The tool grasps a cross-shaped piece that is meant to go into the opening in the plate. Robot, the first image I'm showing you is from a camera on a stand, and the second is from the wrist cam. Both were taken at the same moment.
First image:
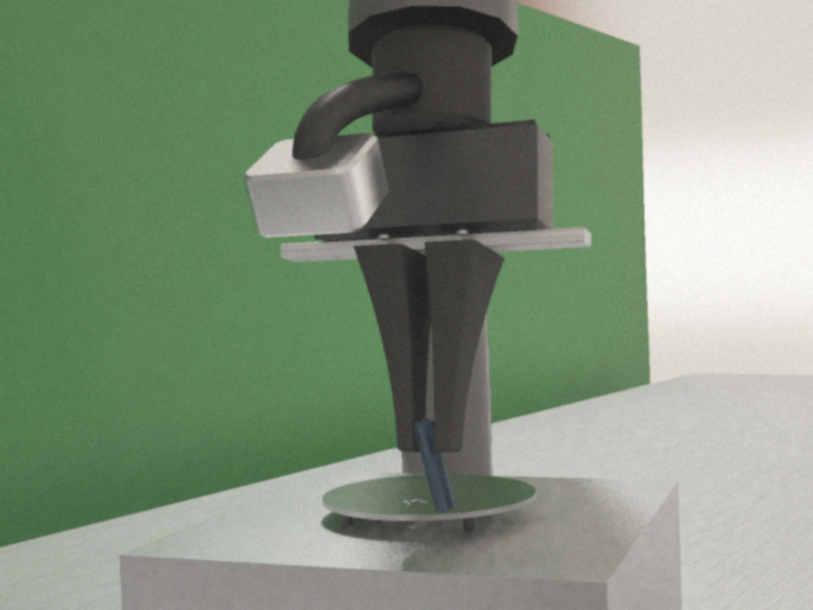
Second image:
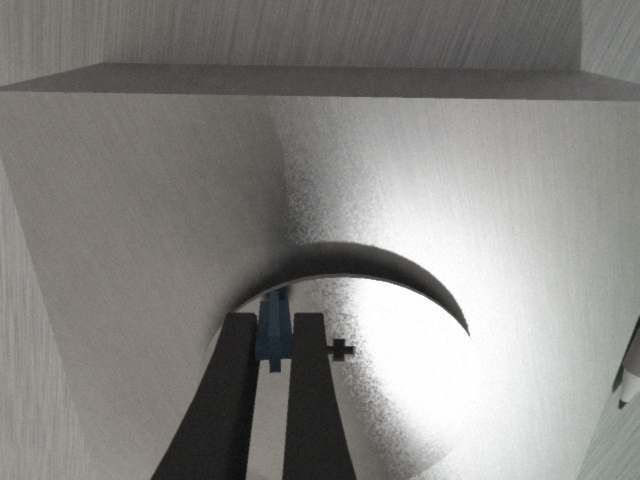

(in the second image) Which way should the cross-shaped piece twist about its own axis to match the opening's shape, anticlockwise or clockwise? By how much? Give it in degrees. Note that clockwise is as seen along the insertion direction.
1 degree clockwise
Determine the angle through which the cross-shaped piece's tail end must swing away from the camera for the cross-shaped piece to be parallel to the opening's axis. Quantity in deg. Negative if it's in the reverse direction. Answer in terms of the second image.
+19
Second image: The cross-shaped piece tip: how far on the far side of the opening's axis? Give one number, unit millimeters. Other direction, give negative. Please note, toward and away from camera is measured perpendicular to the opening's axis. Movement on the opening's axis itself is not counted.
-17.9
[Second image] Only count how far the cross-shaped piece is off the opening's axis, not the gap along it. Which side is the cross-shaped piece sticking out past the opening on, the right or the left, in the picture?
left
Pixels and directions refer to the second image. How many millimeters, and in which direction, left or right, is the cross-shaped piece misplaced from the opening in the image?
20.9 mm, left
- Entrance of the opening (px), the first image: (415, 501)
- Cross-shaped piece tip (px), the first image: (445, 508)
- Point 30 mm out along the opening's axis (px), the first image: (412, 433)
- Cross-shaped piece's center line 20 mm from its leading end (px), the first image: (434, 465)
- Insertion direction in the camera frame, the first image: [0.04, 1.00, 0.03]
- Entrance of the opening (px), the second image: (339, 351)
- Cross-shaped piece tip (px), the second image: (274, 304)
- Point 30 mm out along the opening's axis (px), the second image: (342, 425)
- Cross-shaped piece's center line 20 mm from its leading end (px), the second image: (274, 325)
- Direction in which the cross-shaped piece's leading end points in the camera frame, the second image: [-0.10, -0.14, 0.99]
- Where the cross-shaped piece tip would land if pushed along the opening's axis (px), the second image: (275, 301)
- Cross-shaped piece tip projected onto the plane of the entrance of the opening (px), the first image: (445, 512)
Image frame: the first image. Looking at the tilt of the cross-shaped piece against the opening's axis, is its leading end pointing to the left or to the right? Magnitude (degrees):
12 degrees right
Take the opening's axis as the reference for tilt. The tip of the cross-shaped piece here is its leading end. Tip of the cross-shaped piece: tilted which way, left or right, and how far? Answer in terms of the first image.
12° to the right
